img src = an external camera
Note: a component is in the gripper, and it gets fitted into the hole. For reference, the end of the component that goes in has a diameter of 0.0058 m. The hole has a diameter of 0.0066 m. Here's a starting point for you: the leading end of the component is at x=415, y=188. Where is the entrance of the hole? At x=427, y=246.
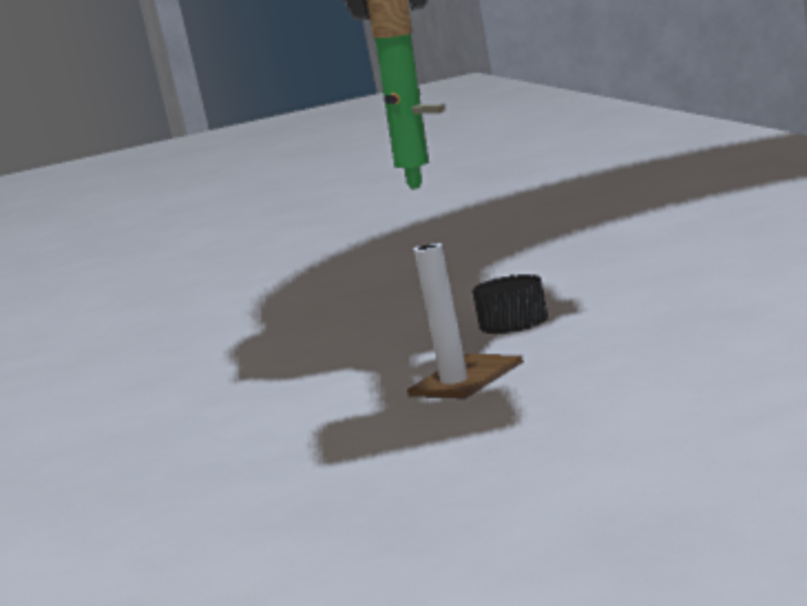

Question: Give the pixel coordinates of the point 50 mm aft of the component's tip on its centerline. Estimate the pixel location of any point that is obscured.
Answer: x=393, y=40
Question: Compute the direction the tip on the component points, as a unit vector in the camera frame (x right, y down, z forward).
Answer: [0.11, 0.94, 0.32]
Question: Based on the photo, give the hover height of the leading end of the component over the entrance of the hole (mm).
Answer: 19.8 mm
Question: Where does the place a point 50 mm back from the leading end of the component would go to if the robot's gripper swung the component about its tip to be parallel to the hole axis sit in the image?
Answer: x=386, y=42
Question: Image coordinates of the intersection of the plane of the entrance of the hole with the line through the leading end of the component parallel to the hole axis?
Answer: x=426, y=244
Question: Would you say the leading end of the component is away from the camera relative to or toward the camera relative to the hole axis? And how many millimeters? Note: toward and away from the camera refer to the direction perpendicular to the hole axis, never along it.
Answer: Hard to tell from this view: somewhere between 3.0 mm toward and 12.0 mm away. A closer look or another angle would help.
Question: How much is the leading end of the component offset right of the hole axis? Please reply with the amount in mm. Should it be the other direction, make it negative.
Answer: -0.3
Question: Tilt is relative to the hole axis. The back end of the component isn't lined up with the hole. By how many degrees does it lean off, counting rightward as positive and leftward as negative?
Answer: +2.8°
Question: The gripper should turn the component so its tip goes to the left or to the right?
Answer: So the tip goes to the right.
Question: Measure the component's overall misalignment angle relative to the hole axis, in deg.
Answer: 2.8°
